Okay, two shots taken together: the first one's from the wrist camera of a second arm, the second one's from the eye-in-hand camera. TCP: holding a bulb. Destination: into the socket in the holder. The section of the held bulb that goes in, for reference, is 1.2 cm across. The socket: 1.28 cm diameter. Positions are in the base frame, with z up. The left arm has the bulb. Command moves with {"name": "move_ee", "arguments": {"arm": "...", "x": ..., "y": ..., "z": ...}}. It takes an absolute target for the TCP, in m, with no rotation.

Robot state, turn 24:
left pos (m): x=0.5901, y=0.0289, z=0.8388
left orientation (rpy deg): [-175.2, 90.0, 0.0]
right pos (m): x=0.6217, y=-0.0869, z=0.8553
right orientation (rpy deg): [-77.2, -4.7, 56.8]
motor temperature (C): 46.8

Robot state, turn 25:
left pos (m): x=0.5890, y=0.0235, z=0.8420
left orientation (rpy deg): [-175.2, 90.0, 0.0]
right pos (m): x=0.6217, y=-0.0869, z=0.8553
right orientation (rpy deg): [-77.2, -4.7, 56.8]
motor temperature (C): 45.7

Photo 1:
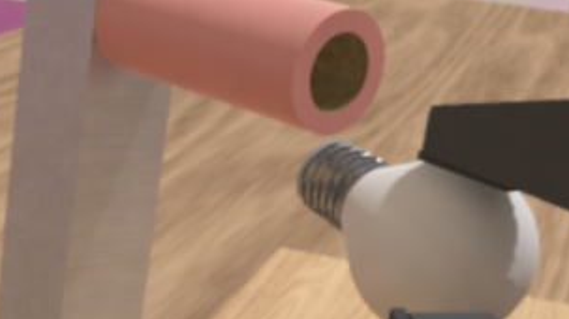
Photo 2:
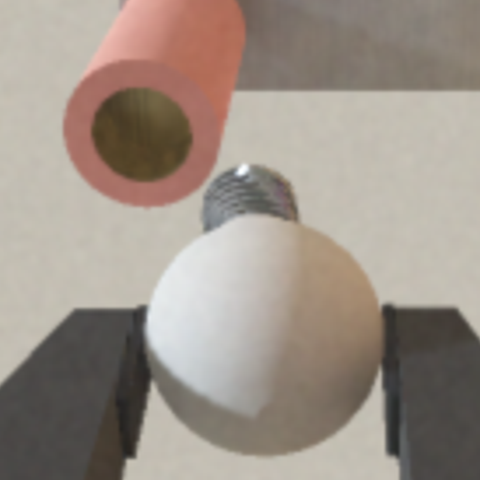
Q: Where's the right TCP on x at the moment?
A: 0.6217 m
